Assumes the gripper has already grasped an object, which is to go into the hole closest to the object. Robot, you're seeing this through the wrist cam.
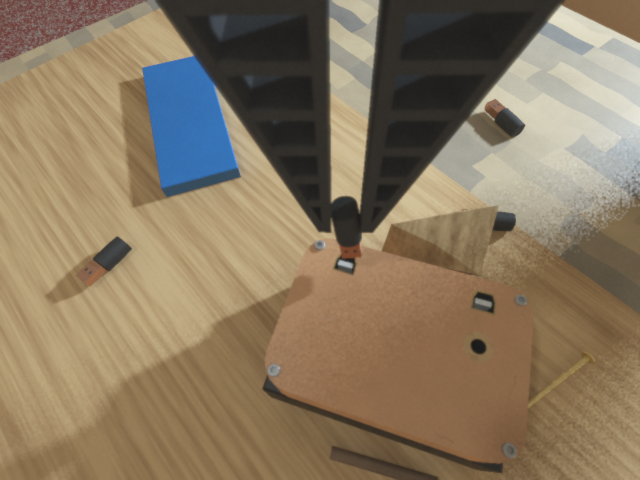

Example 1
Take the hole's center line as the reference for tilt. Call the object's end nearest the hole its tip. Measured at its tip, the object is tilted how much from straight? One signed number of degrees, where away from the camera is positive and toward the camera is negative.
-2°

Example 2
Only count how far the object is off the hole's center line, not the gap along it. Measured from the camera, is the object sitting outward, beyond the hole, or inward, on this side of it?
Outward

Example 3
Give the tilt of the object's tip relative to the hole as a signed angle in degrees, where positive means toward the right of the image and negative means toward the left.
+8°

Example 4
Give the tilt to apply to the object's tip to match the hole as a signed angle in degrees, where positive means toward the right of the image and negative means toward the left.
-8°

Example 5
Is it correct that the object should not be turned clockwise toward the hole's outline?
No

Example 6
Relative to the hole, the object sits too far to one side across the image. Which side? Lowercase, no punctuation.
right

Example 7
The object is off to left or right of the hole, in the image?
Right
